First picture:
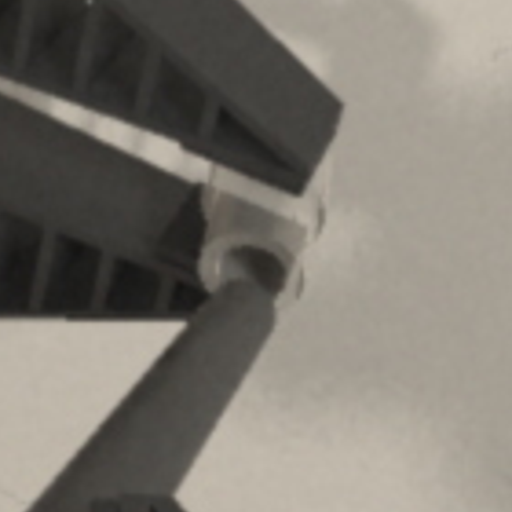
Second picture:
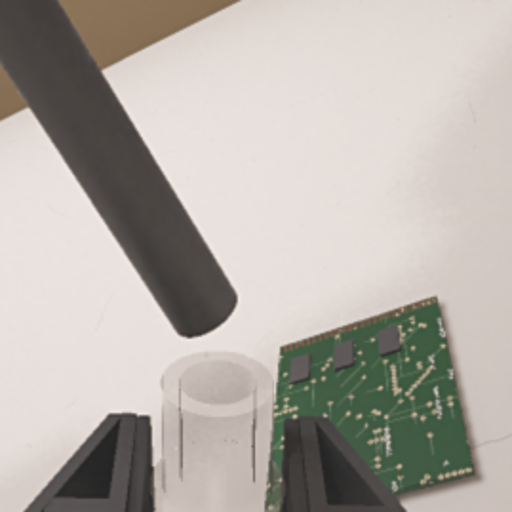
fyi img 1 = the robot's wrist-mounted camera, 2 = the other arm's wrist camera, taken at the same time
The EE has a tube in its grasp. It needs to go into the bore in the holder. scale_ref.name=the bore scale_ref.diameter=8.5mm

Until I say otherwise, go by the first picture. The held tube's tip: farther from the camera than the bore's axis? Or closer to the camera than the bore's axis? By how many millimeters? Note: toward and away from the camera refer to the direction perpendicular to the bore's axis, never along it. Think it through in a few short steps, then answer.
The first picture: leading end at [242, 312], bore at [251, 274]
The second picture: leading end at [205, 311], bore at [217, 381]
Let g be the gap along the axis, d the offset away from the first picture's camera, and s the offset to the right in the first picture
s ≈ -0.3 mm
In the first picture it looks 4.6 mm out along the axis: 0.64 g + 0.77 d = 4.6
In the second picture it looks -1.3 mm across the axis (right is positive): 1.0 d - 0.08 s = -1.3
Solving: g = 8.8 mm, d = -1.3 mm
Answer: 1.3 mm closer
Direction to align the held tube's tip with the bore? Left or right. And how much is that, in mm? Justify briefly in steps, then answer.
Leading end at [242, 312], bore at [251, 274]
Gap along the axis ≈ 8.7 mm
Pushed straight in, it lands at [250, 265]
Its miss has a component of 2.3 px left
Scale that way ≈ 8.54 px/mm
Offset = 2.3 / 8.54 = 0.3 mm
Answer: 0.3 mm right
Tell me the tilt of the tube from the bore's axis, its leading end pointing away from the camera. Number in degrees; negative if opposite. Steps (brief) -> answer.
If it were straight, the tube would be seen about 41° from end-on
It's seen about 14° from end-on
Its tail end leans 41 - 14 = 27° closer to the camera, so its leading end points farther from the camera
Answer: +27
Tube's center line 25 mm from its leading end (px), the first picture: [207, 361]
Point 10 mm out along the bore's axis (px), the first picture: [241, 329]
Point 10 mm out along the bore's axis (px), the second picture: [217, 299]
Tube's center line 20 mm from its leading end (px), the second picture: [113, 164]
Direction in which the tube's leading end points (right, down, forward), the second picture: [0.48, 0.82, 0.31]
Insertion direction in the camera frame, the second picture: [0.01, 0.97, 0.23]
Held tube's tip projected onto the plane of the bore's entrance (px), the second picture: [205, 383]
